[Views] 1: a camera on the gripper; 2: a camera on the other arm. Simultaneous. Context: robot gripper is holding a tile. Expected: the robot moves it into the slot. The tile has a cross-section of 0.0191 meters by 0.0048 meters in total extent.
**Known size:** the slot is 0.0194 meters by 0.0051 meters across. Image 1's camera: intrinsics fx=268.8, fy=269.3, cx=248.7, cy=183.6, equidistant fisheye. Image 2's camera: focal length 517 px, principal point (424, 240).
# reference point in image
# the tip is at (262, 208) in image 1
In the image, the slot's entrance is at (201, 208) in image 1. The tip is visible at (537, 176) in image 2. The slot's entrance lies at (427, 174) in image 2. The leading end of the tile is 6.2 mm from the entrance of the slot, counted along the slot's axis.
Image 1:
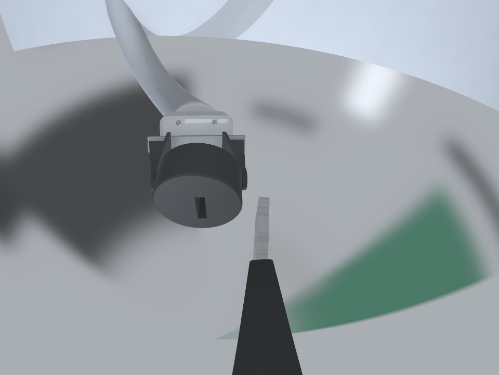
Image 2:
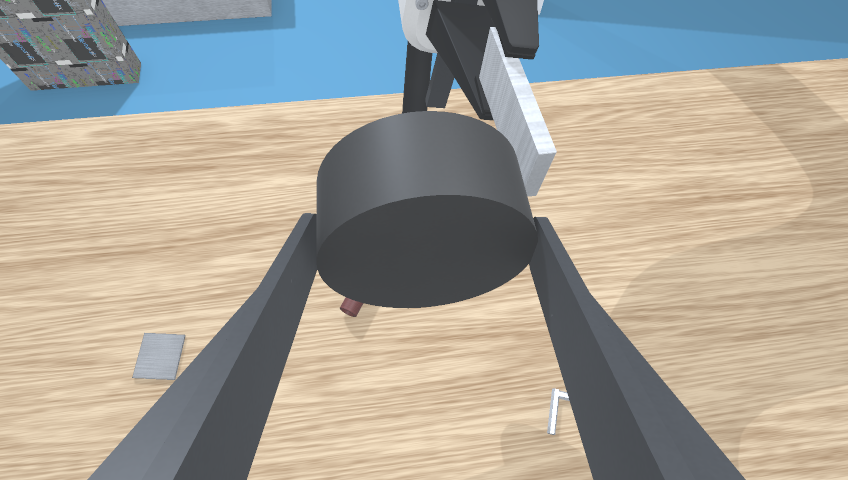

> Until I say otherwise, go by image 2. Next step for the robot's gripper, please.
Tilt the tile's rear end 4 degrees to the right and 4 degrees away from the viewer, pivoting on its tip. Shift the tile 26 mm to the left and 19 mm toward the viewer. Then push it straight in.

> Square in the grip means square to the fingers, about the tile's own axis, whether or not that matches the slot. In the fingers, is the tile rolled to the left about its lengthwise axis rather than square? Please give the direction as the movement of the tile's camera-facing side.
yes

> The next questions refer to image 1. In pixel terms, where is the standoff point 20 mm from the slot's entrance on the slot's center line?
(198, 241)

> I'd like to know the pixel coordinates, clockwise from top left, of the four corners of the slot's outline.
(194, 197), (204, 197), (206, 218), (197, 218)

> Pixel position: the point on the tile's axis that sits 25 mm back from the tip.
(260, 255)

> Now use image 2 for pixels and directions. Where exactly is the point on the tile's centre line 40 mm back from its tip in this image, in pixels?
(498, 70)

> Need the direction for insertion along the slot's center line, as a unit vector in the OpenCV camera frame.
[0.11, 0.84, -0.52]

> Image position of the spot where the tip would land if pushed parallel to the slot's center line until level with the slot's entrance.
(543, 195)

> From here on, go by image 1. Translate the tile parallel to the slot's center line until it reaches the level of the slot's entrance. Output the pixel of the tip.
(261, 198)

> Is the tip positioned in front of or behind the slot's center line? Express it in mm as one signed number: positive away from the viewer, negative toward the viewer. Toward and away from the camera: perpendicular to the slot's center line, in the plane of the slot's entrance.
-10

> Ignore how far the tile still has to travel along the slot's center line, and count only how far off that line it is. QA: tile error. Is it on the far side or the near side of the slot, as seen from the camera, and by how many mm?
Near side, 10 mm
